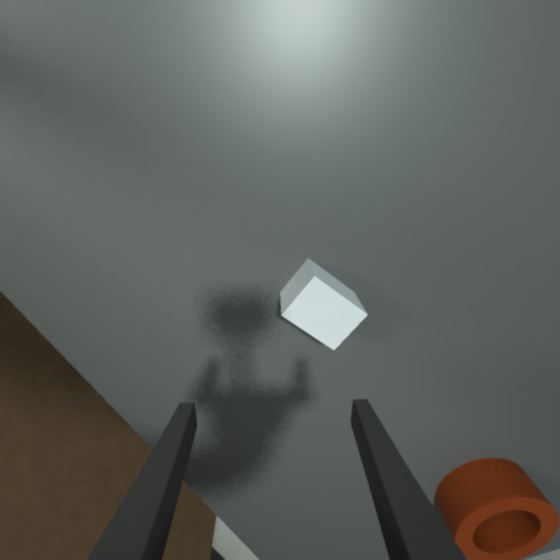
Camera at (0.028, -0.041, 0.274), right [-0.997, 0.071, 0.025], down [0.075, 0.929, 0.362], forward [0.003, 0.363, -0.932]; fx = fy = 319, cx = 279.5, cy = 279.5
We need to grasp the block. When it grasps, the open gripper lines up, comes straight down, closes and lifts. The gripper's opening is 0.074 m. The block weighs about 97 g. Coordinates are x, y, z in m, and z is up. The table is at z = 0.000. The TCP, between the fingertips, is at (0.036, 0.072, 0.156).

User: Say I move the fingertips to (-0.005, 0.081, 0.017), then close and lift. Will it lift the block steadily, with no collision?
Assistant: Yes

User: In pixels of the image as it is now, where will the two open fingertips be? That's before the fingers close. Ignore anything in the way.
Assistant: (277, 300) and (361, 299)

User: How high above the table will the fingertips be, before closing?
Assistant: 0.017 m

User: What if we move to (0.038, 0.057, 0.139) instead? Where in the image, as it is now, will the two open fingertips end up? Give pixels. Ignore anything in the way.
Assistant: (192, 365) and (339, 363)

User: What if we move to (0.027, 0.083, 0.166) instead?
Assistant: (213, 447) and (374, 444)

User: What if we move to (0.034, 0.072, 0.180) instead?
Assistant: (186, 460) and (369, 455)

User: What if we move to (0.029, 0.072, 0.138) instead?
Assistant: (215, 387) and (355, 384)

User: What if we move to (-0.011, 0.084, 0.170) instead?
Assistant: (297, 450) and (461, 446)

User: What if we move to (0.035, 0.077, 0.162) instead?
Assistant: (196, 430) and (355, 427)

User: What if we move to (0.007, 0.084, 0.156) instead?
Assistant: (258, 428) and (408, 425)
